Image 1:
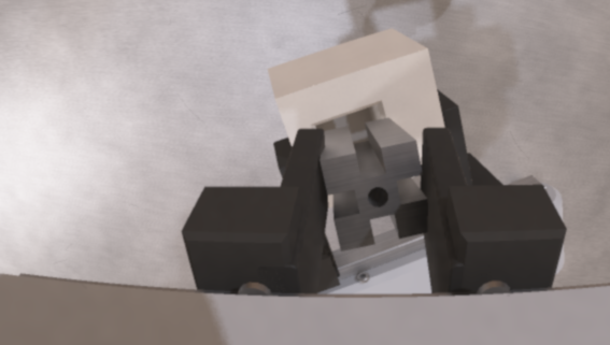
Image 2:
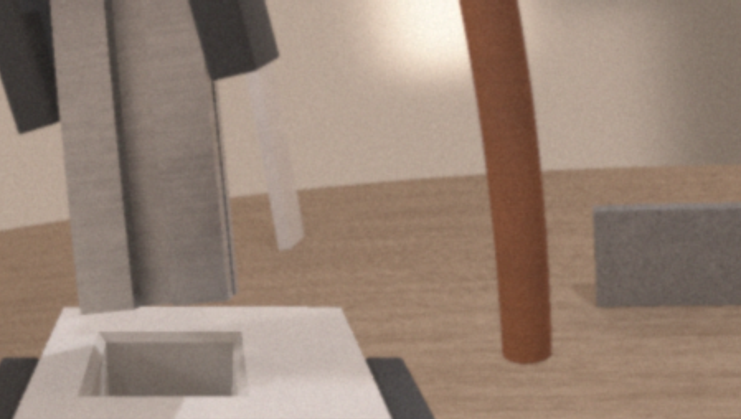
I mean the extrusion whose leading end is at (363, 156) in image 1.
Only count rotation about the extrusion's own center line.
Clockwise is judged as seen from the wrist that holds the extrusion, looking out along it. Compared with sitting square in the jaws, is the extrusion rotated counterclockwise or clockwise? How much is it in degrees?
counterclockwise, 11 degrees
